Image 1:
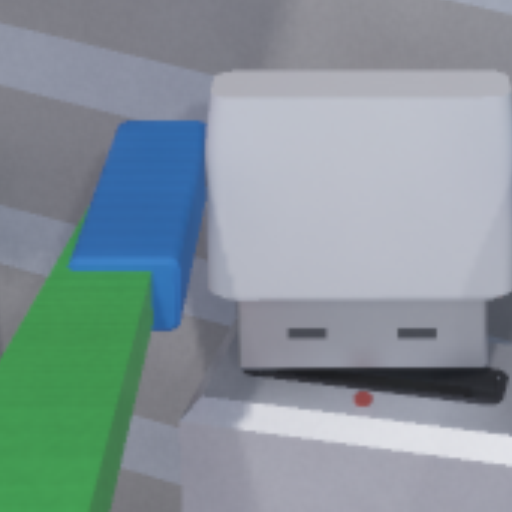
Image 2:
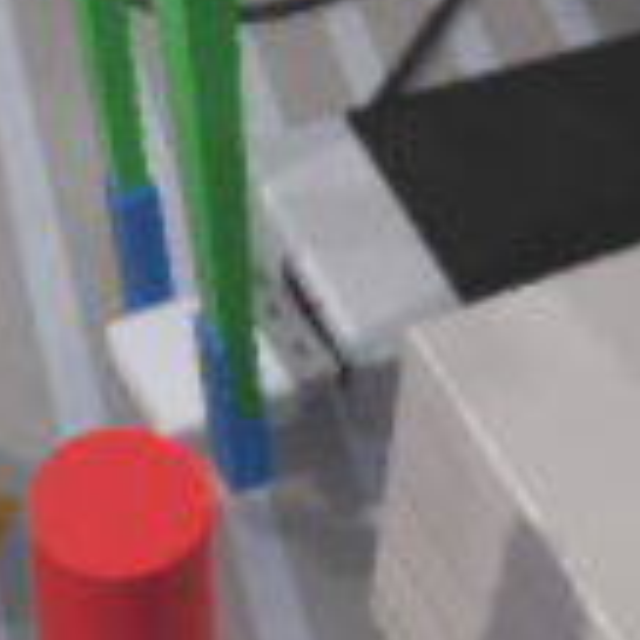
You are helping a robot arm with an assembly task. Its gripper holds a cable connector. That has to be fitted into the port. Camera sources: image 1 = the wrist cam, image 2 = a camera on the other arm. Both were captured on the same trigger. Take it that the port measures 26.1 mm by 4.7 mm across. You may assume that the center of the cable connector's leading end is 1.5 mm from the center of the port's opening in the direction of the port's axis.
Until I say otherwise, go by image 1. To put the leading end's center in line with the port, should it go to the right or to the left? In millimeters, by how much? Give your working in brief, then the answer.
Leading end at (362, 358), port at (373, 372)
Gap along the axis ≈ 1.5 mm
Pushed straight in, it lands at (362, 370)
Its miss has a component of 11.6 px to the left
Scale that way ≈ 9.54 px/mm
Offset = 11.6 / 9.54 = 1.2 mm
So: Right, 1.2 mm
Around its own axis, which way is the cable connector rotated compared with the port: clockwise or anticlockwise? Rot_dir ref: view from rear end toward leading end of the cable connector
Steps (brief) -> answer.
Across its leading end, its midline runs from (239, 358) to (484, 358)
Matched to the port, that would run from (244, 344) to (483, 372)
So it's rolled about 13° anticlockwise
So: Anticlockwise
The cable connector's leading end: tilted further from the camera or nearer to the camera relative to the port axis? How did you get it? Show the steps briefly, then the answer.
If it were straight, the cable connector would be seen about 58° from end-on
It's seen about 60° from end-on
Its rear end leans 60 - 58 = 2° further from the camera, so its leading end points nearer to the camera
So: Nearer
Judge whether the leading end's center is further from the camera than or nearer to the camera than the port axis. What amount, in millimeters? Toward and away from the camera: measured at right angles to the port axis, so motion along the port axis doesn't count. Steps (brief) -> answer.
Image 1: leading end at (362, 358), port at (373, 372)
Image 2: leading end at (310, 332), port at (315, 323)
Let g be the gap along the axis, d the offset away from image 1's camera, and s the offset to the right in image 1
s ≈ -1.2 mm
In image 1 it looks 1.4 mm out along the axis: 0.84 g + 0.54 d = 1.4
In image 2 it looks 1.0 mm across the axis (down is positive): 0.76 d - 0.65 s = 1.0
Solving: g = 1.5 mm, d = 0.3 mm
So: Further, 0.3 mm
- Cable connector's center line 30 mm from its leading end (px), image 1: (361, 86)
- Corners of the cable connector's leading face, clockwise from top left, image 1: (240, 347), (483, 347), (486, 369), (237, 369)
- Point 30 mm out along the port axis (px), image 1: (372, 106)
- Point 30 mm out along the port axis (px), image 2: (144, 376)
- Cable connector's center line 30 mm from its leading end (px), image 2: (140, 390)
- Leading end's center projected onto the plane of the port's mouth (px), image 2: (318, 329)
